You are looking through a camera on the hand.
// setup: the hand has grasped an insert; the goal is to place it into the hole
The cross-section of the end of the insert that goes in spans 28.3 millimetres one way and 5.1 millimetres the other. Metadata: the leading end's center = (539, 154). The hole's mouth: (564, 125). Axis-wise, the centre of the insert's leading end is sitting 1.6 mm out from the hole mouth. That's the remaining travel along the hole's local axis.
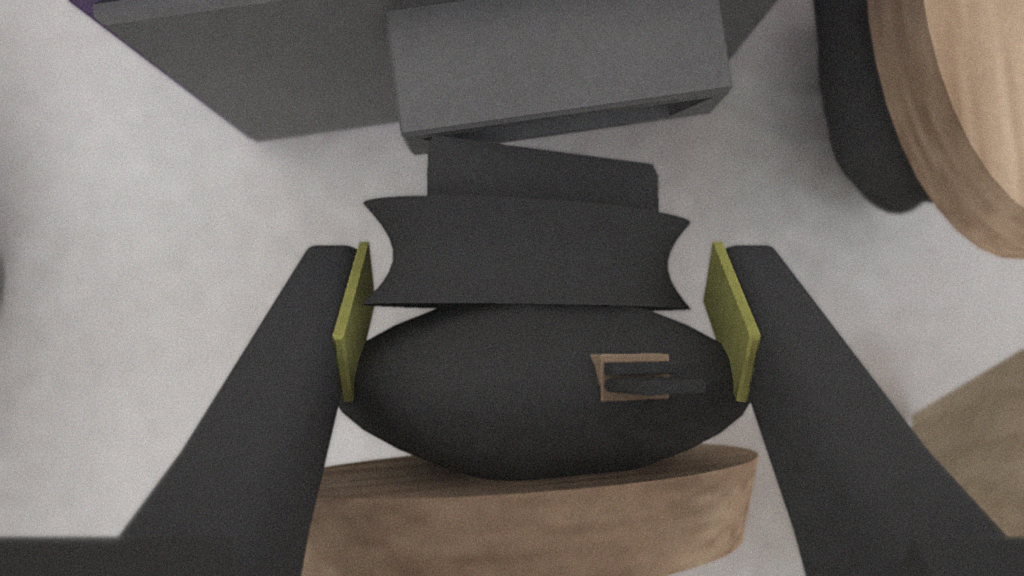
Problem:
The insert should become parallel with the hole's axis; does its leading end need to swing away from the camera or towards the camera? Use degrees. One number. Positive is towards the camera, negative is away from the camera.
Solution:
1
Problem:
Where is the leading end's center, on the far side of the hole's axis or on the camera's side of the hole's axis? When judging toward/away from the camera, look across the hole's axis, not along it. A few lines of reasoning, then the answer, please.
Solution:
Leading end at (539, 154), hole at (564, 125)
Gap along the axis ≈ 1.6 mm
Pushed straight in, it lands at (537, 139)
Its miss has a component of 10.1 px away from the camera
Scale that way ≈ 2.26 px/mm
Offset = 10.1 / 2.26 = 4.5 mm
So: far side
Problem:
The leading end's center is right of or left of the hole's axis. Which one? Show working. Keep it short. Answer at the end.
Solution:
Leading end at (539, 154), hole at (564, 125)
Gap along the axis ≈ 1.6 mm
Pushed straight in, it lands at (537, 139)
Its miss has a component of 29.6 px left
Scale that way ≈ 9.67 px/mm
Offset = 29.6 / 9.67 = 3.1 mm
So: left
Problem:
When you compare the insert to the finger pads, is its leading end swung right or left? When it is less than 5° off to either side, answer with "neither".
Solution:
neither
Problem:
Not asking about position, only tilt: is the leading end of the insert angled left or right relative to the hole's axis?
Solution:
right
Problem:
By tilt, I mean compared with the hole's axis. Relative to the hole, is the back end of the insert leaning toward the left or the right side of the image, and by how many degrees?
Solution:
Toward the left side, 8 degrees
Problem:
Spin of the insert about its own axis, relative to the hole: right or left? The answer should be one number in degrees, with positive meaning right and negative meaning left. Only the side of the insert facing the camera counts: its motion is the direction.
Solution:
30
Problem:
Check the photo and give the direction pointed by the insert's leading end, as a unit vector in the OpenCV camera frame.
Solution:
[0.00, -1.00, 0.06]
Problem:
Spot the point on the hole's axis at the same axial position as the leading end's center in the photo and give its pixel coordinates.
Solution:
(567, 140)
